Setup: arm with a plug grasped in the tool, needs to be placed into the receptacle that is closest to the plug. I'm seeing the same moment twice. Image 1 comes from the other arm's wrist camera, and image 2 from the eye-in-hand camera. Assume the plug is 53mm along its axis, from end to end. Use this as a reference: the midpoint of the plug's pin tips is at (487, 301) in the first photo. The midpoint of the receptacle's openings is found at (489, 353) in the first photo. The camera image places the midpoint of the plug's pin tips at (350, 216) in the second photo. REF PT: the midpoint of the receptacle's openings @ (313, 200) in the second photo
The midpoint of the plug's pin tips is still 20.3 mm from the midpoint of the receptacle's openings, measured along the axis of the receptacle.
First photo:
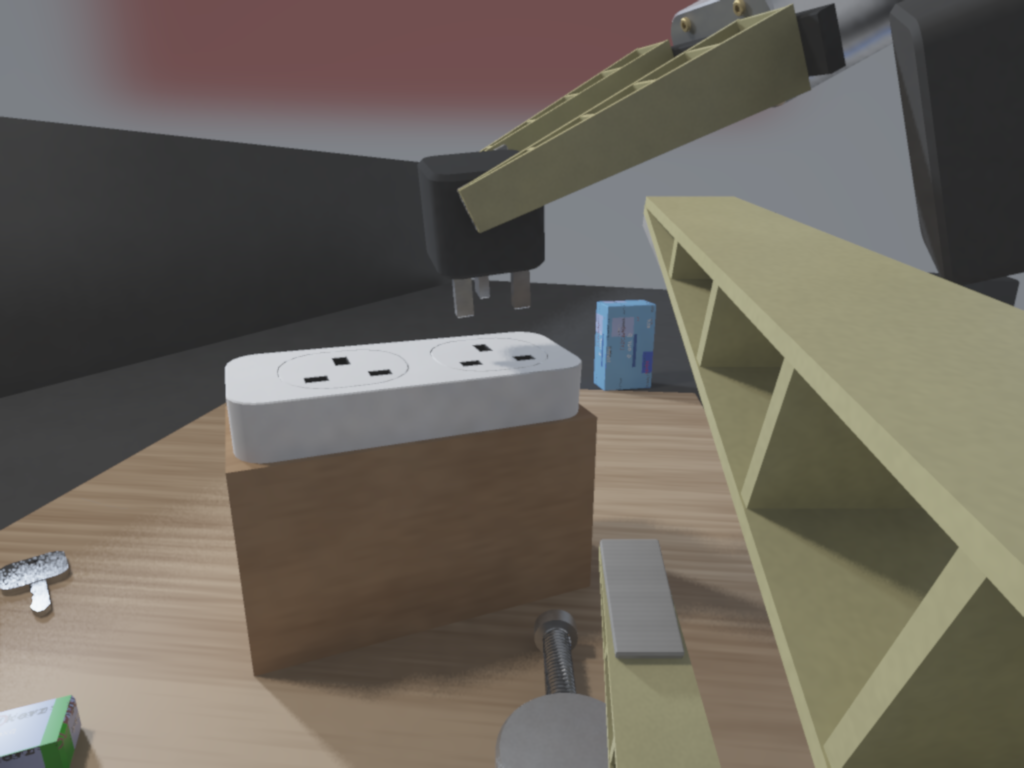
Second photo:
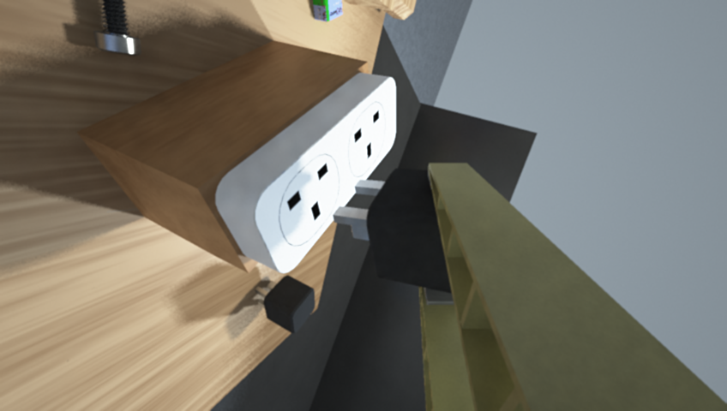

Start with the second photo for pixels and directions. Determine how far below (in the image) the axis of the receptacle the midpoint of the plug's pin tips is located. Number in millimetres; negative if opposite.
1
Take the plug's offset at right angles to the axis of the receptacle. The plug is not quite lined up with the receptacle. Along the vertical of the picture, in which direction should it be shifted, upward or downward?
Upward
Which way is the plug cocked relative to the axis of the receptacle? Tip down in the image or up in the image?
down
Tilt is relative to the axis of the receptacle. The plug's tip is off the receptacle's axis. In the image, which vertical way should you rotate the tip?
Up
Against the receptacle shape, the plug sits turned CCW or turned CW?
CW
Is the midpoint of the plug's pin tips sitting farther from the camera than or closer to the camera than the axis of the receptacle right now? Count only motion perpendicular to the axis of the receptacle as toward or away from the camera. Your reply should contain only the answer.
farther
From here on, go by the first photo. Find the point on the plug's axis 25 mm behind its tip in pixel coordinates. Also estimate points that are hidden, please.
(483, 238)
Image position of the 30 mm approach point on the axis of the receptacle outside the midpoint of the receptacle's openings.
(490, 278)
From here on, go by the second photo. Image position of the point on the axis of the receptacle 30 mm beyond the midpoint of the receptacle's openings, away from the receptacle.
(368, 219)
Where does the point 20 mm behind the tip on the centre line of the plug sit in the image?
(391, 222)
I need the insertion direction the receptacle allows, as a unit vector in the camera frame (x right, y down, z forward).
[-0.88, -0.29, 0.37]
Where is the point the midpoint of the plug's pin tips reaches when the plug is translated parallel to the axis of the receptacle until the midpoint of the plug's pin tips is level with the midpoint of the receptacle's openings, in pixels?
(314, 203)
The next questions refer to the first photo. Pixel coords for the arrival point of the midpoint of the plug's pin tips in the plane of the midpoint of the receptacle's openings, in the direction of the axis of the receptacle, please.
(486, 351)
